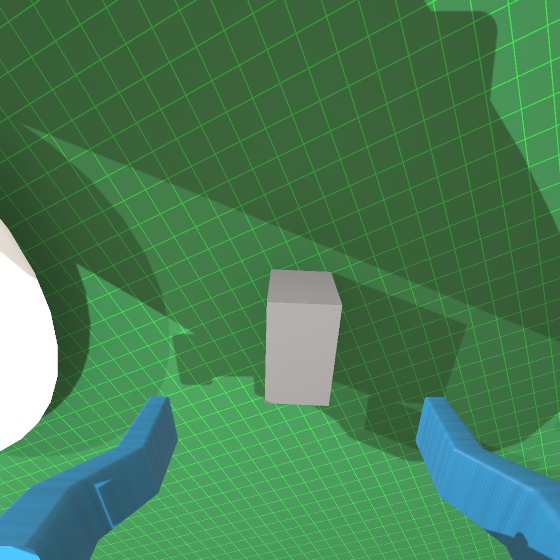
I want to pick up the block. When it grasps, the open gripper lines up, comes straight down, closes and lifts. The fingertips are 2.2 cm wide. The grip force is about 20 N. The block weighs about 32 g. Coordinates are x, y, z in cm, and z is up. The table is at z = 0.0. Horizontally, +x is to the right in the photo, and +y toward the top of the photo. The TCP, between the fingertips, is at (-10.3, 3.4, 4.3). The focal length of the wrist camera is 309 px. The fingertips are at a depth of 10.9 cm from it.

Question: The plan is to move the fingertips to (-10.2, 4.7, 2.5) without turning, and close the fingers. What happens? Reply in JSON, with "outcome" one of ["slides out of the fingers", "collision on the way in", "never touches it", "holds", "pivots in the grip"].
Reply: {"outcome": "holds"}

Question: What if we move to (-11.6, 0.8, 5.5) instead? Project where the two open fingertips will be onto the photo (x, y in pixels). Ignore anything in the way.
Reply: (136, 497) and (381, 500)

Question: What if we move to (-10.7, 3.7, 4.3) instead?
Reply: (160, 412) and (409, 412)

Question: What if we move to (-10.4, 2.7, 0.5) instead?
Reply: (199, 364) and (382, 364)

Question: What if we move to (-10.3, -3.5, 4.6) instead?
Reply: (193, 539) and (393, 541)

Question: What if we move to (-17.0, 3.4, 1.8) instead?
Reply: (39, 369) and (238, 369)

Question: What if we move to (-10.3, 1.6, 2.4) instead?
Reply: (194, 411) and (394, 412)

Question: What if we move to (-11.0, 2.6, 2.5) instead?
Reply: (173, 397) and (381, 397)
